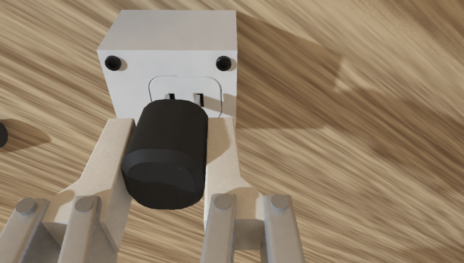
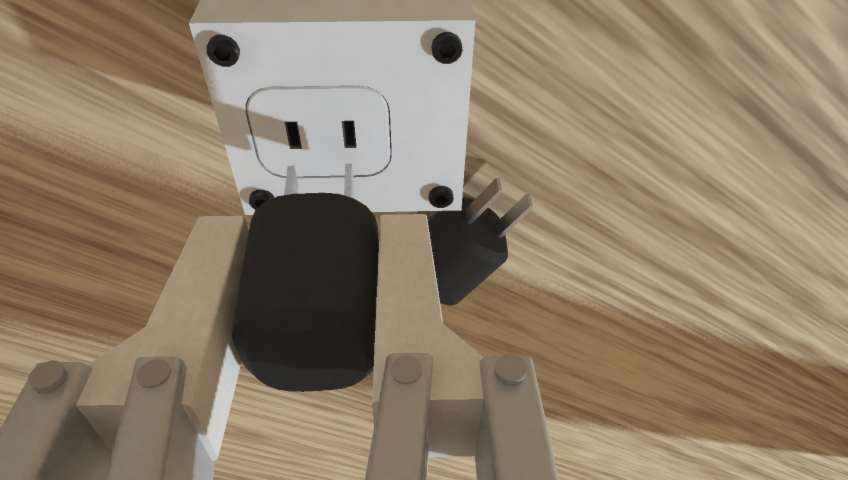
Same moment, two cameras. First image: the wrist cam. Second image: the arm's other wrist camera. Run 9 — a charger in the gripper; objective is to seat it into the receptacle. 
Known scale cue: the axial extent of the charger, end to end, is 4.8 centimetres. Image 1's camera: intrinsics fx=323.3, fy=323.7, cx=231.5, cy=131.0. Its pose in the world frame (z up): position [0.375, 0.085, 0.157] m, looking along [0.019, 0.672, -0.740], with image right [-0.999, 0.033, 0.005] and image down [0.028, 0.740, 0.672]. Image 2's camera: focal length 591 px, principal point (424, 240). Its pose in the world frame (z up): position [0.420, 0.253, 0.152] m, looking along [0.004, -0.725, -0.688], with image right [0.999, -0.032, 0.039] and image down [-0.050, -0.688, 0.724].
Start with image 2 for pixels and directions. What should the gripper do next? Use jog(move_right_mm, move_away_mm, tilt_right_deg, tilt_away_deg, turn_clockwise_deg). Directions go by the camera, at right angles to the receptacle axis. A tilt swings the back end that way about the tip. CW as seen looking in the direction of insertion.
jog(-1.1, -5.3, -2, -3, 0)

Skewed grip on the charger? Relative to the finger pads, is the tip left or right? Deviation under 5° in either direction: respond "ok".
ok
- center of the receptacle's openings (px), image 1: (186, 100)
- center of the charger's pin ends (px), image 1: (183, 100)
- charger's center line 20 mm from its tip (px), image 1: (176, 130)
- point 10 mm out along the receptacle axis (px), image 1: (184, 114)
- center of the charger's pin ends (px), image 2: (321, 173)
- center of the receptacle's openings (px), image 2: (321, 135)
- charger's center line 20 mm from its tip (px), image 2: (317, 241)
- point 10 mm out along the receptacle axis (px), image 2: (317, 162)
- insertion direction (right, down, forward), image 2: [-0.04, -0.72, 0.69]
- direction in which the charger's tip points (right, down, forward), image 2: [-0.07, -0.76, 0.65]
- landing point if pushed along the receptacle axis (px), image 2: (324, 153)
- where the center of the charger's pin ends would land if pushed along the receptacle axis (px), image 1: (185, 90)
